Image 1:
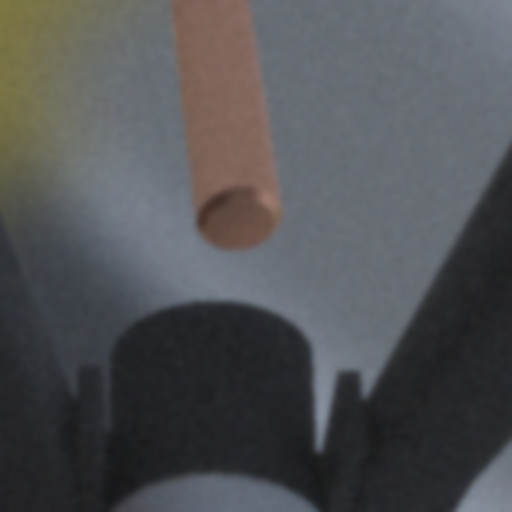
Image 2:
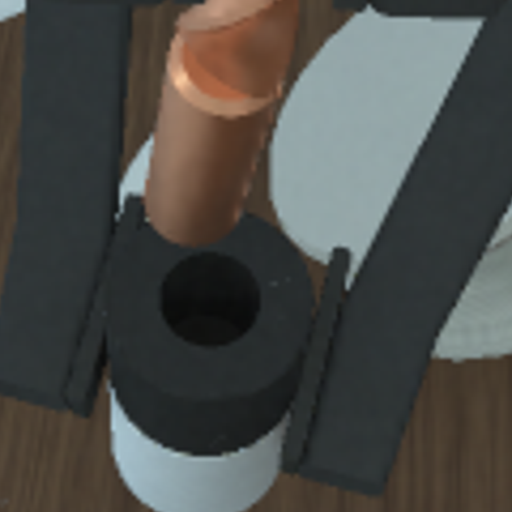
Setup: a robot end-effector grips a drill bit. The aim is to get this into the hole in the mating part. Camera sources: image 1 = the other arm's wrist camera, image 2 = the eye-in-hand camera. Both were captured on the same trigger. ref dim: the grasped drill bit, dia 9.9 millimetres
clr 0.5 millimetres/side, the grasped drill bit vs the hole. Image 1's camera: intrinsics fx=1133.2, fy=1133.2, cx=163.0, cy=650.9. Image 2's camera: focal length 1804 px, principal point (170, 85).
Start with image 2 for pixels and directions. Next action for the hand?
Swing the drill bit's tail end 4.2° left and 3.6° to the far side, pivoting on its leading end. Shift the drill bit 2.5 mm right and 3.6 mm to the near side. Then guide it straight in.
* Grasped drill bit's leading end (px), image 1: (240, 226)
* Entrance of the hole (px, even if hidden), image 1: (211, 362)
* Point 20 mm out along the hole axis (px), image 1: (210, 217)
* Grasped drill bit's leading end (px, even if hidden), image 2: (191, 203)
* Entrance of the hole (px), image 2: (210, 298)
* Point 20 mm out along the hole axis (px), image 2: (216, 222)
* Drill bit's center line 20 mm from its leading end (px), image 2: (212, 123)
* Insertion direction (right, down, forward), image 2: [-0.01, 0.48, 0.88]
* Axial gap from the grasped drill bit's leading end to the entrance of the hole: 16.2 mm
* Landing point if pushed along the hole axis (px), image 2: (188, 266)
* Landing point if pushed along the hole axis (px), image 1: (242, 346)
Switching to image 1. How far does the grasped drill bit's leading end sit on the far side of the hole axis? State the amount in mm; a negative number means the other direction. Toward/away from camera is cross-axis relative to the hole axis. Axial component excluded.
-2.8
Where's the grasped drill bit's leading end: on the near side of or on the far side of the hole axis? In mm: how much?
2.8 mm to the near side
